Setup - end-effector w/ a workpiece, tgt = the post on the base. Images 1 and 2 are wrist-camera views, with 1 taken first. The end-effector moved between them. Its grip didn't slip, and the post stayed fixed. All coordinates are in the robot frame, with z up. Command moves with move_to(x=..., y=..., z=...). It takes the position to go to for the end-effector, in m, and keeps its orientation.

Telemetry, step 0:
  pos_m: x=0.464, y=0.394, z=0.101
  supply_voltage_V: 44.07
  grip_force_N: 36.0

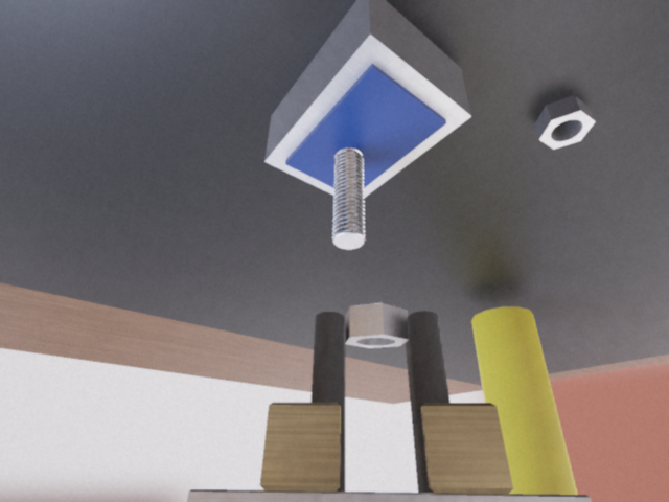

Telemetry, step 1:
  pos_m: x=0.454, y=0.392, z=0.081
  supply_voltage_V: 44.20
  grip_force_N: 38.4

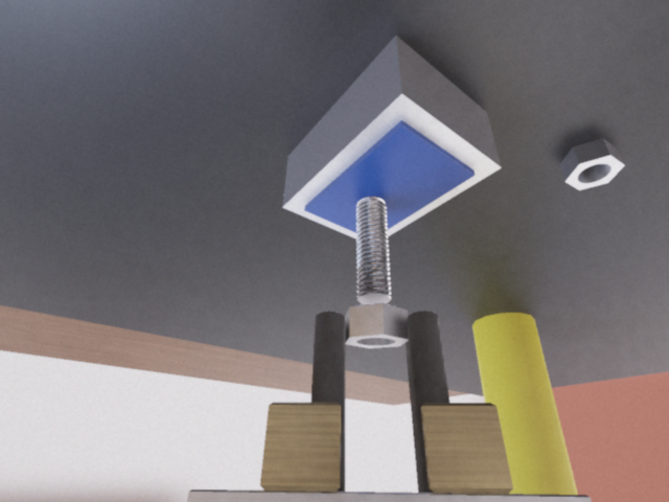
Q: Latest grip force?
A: 38.4 N
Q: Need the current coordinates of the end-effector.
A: x=0.454, y=0.392, z=0.081
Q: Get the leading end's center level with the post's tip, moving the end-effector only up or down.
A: move_to(x=0.454, y=0.392, z=0.077)
